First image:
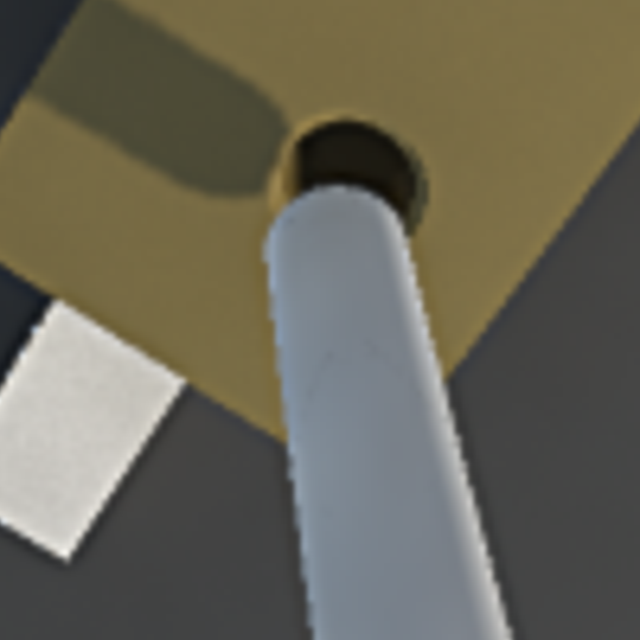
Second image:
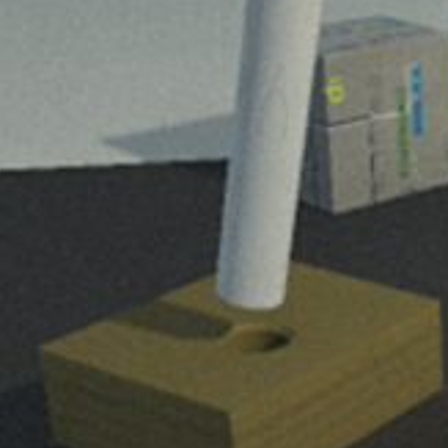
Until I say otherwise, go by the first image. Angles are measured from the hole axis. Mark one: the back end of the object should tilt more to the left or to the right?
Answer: left

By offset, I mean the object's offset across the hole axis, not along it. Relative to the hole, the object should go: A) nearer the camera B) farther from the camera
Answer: A

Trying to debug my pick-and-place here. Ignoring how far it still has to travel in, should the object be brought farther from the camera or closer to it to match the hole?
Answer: Closer

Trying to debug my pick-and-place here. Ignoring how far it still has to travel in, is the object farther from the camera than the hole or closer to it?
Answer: Farther
